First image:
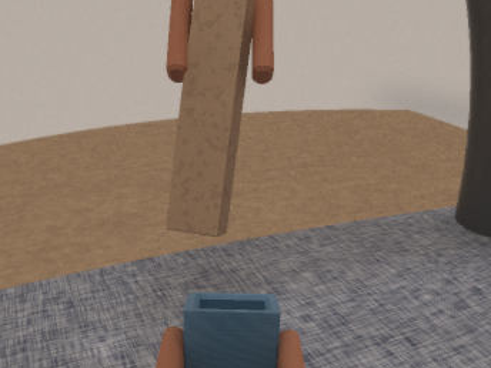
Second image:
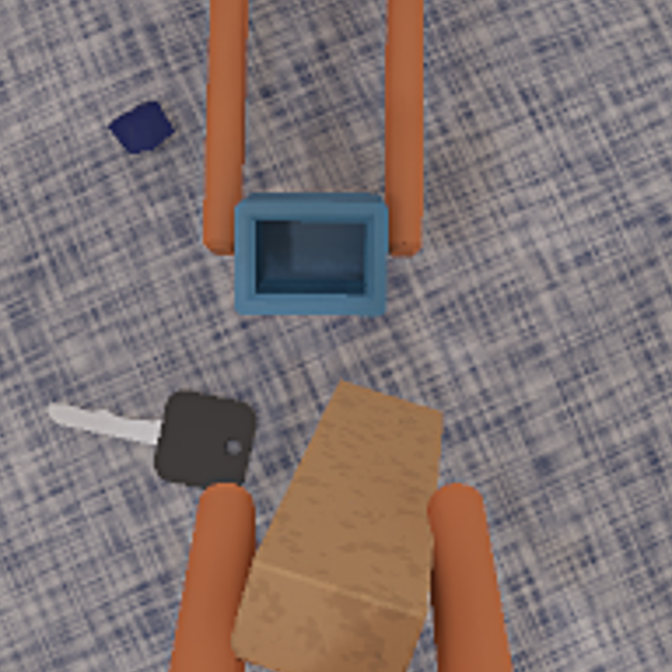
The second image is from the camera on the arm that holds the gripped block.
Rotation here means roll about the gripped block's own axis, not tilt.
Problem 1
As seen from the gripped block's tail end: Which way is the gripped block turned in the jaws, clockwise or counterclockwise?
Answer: clockwise
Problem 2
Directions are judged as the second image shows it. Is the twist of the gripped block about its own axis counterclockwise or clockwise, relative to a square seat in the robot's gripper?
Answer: clockwise
